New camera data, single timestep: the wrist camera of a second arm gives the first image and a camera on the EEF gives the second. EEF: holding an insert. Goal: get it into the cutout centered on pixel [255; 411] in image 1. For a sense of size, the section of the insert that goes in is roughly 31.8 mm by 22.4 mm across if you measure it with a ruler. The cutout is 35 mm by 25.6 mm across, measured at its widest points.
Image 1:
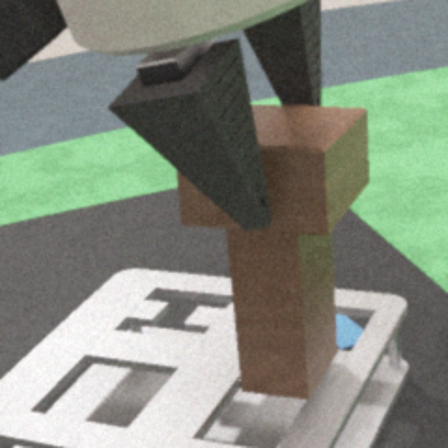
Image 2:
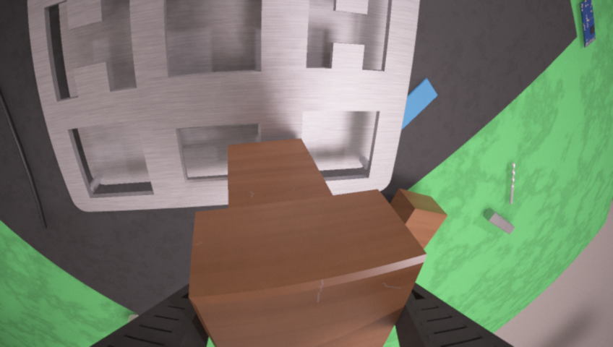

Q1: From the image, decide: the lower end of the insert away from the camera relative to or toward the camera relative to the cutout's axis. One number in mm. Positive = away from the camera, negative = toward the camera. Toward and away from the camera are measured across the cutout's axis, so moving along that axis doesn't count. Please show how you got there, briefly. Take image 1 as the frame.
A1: Image 1: leading end at (291, 371), cutout at (255, 411)
Image 2: leading end at (266, 164), cutout at (220, 154)
Let g be the gap along the axis, d the offset away from image 1's camera, and s the offset to the right in image 1
s ≈ 12.6 mm
In image 1 it looks 11.8 mm out along the axis: 0.84 g + 0.55 d - 0.01 s = 11.8
In image 2 it looks 1.7 mm out along the axis: 0.45 g - 0.53 d + 0.71 s = 1.7
Solving: g = 3.4 mm, d = 16.5 mm
=> 16.5

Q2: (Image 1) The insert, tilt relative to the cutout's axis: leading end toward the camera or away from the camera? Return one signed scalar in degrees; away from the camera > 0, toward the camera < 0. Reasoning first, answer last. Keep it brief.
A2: Leading end at (291, 371)
50 mm back along its center line: (281, 228)
If it were straight, that would be at (279, 230)
The difference has a component of 2.3 px away from the camera
At about 1.3 px/mm, that's 2.3 / 1.3 = 1.8 mm
Its tail end leans asin(1.8 / 50) = 2° that way, so its leading end points toward the camera
=> -2
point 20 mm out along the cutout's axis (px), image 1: (249, 357)
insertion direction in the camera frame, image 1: [0.04, 0.87, 0.49]
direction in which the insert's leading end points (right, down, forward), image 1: [0.03, 0.89, 0.46]
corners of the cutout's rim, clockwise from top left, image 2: (177, 130), (258, 125), (260, 176), (186, 181)
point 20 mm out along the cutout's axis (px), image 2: (217, 177)
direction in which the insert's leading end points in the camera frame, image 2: [-0.24, -0.50, 0.83]
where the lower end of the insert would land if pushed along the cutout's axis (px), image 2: (265, 160)
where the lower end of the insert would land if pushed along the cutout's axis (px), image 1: (291, 380)

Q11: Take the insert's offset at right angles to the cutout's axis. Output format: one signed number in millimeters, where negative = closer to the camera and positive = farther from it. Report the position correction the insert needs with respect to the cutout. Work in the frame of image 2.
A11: -3.8
